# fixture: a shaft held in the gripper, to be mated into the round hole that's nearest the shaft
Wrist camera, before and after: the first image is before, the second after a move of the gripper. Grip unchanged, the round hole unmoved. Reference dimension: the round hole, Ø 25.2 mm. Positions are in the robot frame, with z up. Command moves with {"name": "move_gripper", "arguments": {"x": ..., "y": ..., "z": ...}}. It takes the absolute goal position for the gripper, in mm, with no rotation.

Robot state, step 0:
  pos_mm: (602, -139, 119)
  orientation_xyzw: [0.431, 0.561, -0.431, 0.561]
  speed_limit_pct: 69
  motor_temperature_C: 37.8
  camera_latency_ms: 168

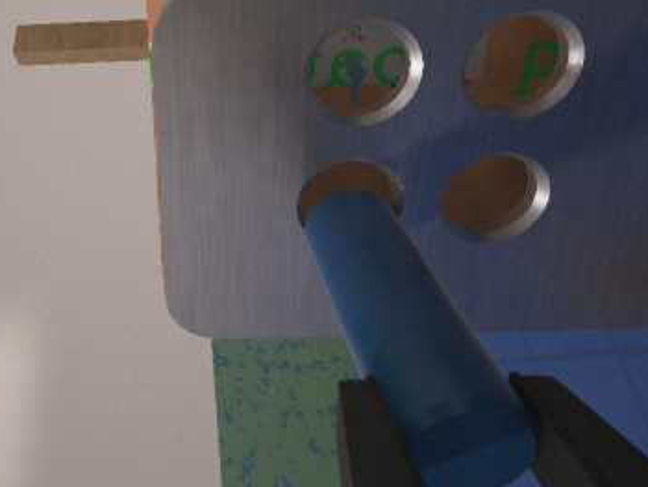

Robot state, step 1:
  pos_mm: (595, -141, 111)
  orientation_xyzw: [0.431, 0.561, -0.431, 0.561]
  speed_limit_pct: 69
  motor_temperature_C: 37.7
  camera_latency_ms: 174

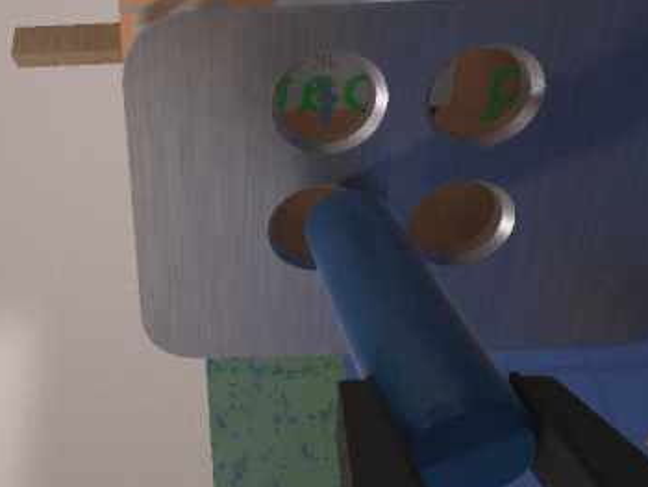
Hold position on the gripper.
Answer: {"name": "move_gripper", "arguments": {"x": 595, "y": -141, "z": 111}}
